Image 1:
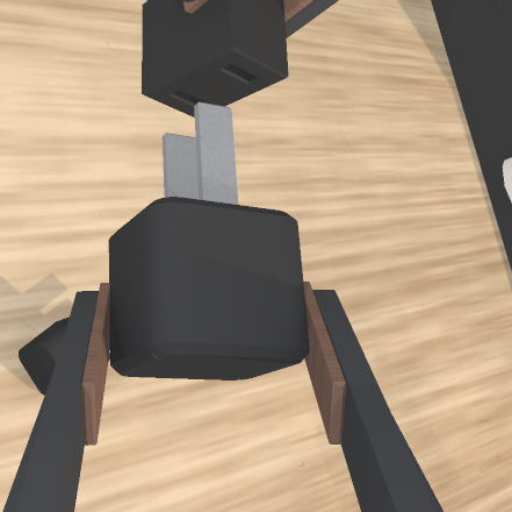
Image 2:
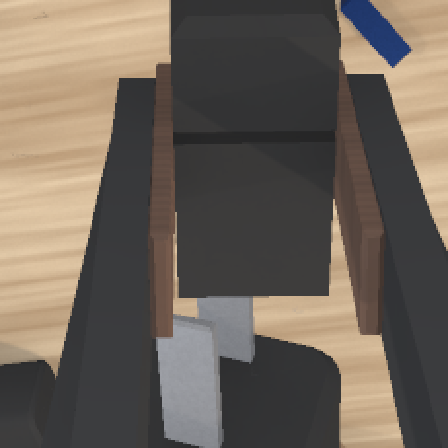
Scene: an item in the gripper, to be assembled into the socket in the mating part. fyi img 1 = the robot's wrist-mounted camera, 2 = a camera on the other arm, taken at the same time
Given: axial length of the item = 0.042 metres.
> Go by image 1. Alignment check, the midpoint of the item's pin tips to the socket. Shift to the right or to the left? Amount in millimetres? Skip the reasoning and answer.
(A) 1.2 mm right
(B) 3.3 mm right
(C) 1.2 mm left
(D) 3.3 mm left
B

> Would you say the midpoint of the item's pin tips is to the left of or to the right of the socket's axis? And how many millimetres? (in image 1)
3.3 mm left

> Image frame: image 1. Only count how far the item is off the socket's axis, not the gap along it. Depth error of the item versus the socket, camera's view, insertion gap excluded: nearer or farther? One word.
nearer

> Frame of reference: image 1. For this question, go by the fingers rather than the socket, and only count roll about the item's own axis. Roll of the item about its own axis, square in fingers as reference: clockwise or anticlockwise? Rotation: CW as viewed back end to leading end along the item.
Clockwise

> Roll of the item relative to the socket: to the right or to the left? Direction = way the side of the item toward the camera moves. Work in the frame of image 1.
Left

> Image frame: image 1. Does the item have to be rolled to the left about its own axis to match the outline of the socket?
No

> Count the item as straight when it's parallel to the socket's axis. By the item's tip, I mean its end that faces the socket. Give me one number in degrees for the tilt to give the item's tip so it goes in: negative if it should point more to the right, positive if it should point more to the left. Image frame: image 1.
-2°

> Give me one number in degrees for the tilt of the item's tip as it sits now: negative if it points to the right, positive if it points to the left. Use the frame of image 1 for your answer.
+2°
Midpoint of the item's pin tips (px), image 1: (195, 121)
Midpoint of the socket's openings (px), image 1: (213, 87)
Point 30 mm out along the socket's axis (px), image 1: (217, 246)
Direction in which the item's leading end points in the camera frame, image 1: [-0.04, -0.93, 0.35]
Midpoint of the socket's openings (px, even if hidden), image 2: (248, 217)
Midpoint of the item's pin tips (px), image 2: (204, 276)
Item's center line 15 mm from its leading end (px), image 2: (209, 373)
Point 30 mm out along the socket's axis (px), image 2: (248, 411)
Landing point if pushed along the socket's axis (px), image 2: (203, 217)
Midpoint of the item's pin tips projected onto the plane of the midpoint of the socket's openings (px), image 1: (194, 78)

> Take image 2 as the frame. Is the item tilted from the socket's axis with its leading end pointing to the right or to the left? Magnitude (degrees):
2 degrees left

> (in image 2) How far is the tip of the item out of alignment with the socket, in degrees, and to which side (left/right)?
2 degrees, left
